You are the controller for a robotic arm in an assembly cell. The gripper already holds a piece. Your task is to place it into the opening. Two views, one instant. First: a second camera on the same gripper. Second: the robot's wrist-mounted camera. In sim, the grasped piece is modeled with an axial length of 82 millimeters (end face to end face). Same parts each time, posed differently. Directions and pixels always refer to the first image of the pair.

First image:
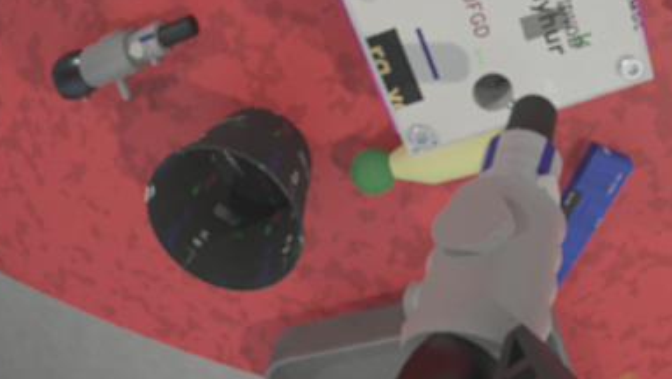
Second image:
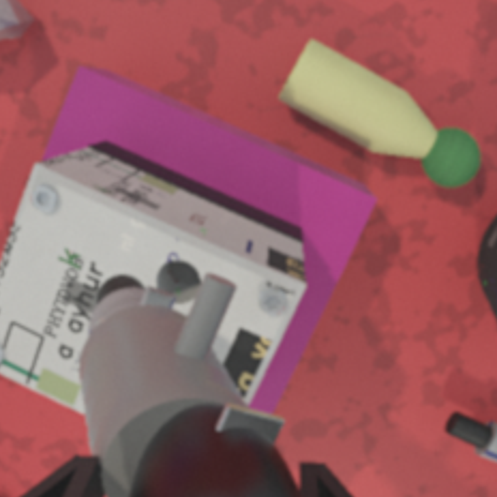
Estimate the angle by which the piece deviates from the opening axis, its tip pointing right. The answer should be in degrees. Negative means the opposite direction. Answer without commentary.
18

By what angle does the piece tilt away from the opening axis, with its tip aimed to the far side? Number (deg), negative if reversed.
-7

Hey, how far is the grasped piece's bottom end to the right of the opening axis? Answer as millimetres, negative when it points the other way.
8

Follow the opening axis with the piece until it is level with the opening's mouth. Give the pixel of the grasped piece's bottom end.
[523, 79]

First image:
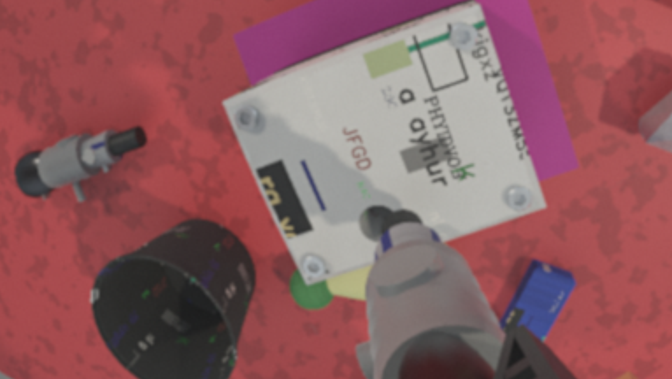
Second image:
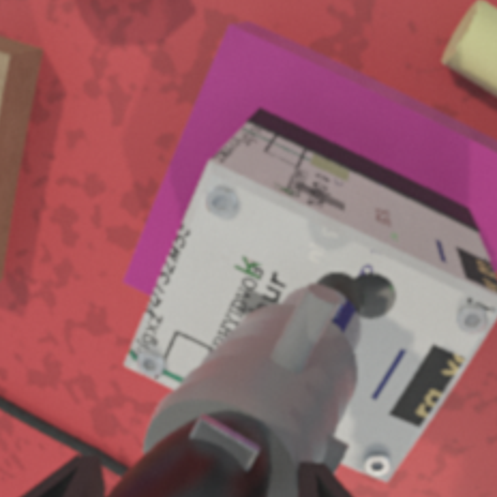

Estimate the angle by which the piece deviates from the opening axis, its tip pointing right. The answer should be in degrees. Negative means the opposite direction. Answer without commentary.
-9

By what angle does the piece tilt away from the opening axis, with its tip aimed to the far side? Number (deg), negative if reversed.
6

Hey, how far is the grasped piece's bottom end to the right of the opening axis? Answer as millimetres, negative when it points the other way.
6

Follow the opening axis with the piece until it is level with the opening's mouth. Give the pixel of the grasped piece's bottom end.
[404, 216]

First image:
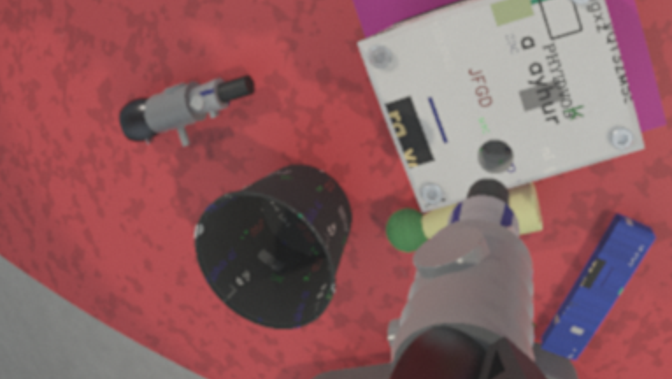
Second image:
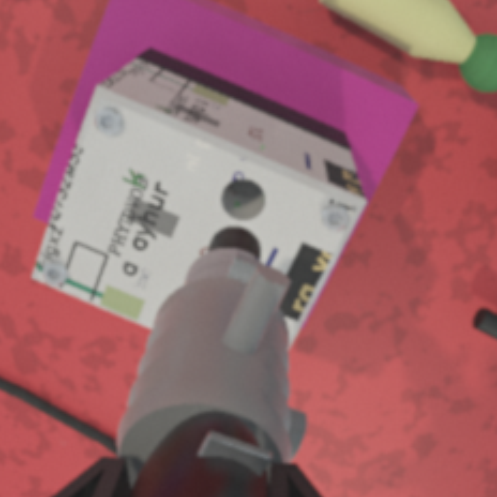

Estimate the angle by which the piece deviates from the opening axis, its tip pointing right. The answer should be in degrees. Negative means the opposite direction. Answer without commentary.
0

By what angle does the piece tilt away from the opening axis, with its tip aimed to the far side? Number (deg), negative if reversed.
0

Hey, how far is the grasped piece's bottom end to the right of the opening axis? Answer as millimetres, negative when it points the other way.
0

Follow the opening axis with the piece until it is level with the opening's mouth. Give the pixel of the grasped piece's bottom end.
[495, 156]

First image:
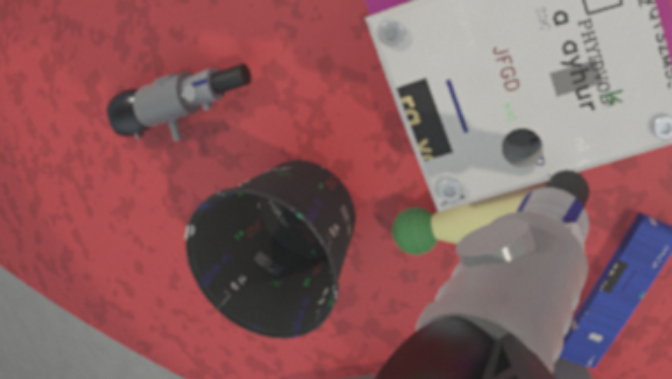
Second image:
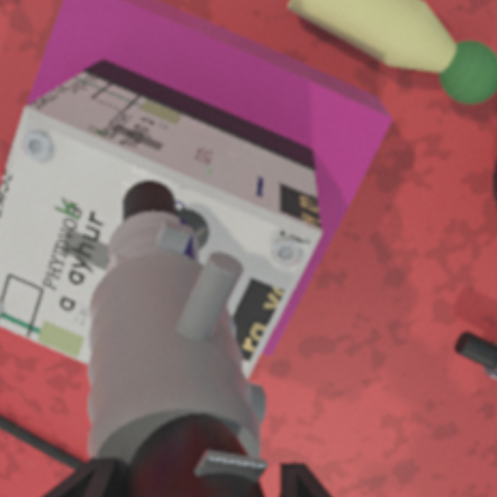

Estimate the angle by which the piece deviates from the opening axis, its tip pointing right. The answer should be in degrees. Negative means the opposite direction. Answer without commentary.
15

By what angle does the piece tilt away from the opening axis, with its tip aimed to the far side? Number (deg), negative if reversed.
0

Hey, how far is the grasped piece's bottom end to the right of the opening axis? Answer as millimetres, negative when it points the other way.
10

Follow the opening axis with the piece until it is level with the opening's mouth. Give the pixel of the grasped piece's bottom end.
[565, 168]

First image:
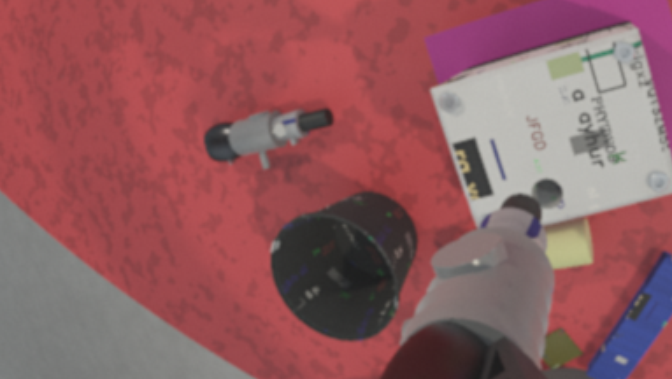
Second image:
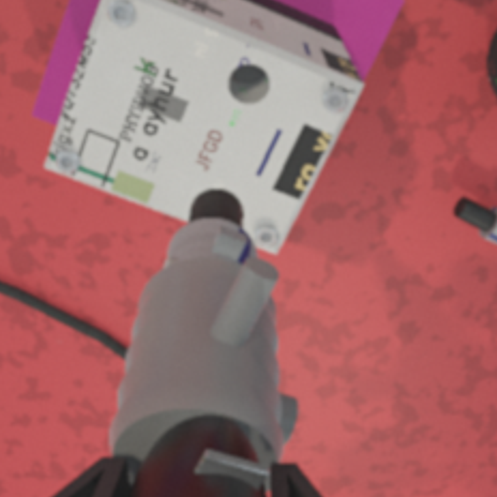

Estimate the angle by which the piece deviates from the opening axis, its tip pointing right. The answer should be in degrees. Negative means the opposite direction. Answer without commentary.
-1

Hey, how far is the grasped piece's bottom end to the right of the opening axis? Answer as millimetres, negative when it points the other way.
-5

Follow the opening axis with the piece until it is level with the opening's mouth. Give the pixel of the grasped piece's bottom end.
[542, 158]
